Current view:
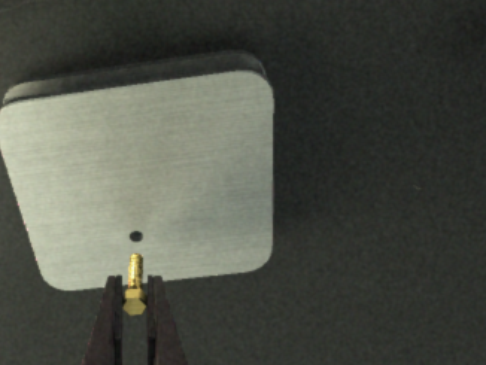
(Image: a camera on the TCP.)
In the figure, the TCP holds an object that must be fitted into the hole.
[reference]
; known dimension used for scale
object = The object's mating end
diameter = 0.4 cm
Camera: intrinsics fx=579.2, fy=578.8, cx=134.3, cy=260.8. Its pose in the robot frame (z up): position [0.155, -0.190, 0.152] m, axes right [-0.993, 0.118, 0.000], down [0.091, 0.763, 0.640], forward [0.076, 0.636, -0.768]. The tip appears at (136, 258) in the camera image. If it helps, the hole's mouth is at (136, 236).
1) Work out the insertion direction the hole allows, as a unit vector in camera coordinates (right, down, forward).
[0.00, -0.64, 0.77]
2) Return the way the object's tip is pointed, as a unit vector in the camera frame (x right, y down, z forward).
[0.03, -0.64, 0.77]
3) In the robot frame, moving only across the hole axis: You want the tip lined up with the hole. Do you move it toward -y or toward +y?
-y
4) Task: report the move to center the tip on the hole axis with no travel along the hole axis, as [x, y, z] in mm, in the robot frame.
[-0.2, -2.3, 0.0]
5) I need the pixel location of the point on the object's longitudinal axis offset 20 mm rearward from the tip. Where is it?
(134, 306)
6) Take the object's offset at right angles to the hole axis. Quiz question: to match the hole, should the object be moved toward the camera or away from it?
Toward it
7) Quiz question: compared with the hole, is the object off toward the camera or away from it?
Away from it
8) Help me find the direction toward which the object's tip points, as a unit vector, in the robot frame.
[-0.03, 0.01, -1.00]
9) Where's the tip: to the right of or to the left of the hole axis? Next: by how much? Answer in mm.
0.0 mm
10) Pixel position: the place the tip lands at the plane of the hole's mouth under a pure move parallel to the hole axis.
(136, 242)
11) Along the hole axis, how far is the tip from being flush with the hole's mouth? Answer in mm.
7.4 mm
